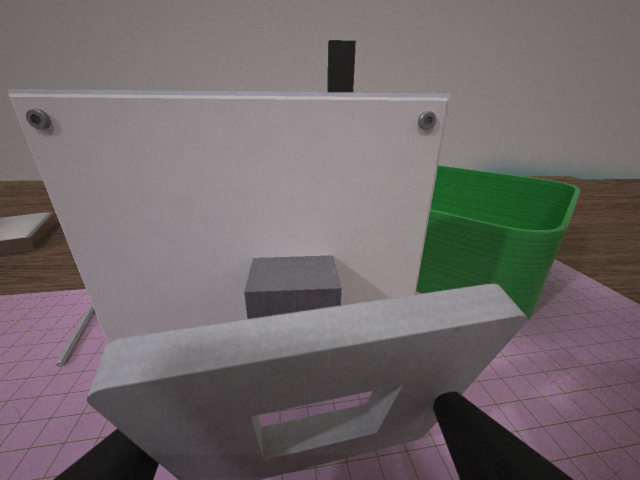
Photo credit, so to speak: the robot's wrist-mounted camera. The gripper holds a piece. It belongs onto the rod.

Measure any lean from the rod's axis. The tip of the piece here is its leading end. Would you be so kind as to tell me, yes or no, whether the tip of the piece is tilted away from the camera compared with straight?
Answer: No
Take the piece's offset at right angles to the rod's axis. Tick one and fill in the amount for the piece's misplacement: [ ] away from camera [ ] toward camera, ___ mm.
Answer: Toward camera, 1.0 mm
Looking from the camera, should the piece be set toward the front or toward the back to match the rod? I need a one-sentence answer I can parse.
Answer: It should be set toward the back.
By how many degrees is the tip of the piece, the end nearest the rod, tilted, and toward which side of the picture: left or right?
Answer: 7° to the left
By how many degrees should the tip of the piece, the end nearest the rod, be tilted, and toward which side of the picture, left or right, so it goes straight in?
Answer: 7° to the right
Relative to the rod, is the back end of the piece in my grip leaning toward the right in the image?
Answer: Yes
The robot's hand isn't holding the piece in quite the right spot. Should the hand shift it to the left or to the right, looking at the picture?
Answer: It should shift it to the left.
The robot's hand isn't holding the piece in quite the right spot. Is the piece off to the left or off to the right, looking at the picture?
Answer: It's off to the right.
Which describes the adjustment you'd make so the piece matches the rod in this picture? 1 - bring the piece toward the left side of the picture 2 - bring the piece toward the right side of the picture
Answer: 1
